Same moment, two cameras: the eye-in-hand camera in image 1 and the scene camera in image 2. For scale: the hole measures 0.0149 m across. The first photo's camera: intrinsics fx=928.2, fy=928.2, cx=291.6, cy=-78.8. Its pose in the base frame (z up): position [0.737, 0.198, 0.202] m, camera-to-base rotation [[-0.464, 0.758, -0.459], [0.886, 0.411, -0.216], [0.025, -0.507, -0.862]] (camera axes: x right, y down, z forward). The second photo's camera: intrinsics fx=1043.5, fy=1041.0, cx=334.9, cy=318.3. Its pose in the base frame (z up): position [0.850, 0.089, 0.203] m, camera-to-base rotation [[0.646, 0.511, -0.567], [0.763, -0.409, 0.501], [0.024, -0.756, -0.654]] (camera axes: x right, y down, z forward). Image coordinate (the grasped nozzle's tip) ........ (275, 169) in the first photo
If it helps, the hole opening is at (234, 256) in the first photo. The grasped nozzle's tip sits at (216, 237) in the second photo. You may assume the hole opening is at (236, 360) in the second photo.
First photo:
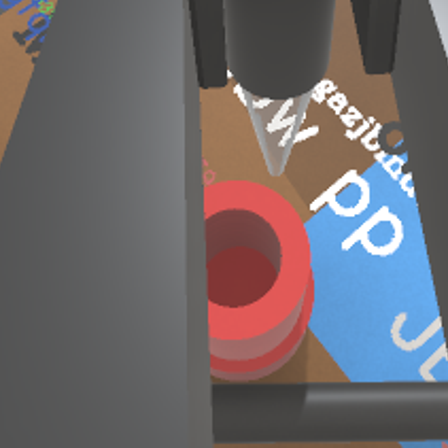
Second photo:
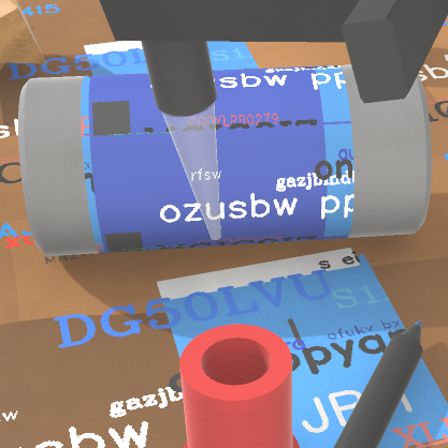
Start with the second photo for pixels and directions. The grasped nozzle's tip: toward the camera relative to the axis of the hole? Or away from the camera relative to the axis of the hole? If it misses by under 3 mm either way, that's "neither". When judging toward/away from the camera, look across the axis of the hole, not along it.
Away

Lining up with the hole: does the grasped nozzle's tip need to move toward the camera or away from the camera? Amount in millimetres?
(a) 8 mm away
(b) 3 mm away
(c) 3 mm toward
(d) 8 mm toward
d

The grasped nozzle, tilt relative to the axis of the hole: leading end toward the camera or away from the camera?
Toward

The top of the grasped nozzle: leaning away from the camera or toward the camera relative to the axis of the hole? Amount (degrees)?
Away, 4 degrees

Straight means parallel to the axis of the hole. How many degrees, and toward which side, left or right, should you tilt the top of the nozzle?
7 degrees, right

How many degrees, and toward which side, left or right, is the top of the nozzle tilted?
7 degrees, left

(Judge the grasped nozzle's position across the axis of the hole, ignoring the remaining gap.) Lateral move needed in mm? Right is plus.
3 mm
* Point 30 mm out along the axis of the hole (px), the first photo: (227, 211)
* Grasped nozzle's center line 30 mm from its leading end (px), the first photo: (277, 56)
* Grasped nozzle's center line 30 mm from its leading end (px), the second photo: (187, 103)
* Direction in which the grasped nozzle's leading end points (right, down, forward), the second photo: [0.11, 0.78, 0.61]
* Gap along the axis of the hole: 27 mm
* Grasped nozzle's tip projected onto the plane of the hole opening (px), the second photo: (222, 335)
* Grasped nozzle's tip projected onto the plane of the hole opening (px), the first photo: (274, 215)
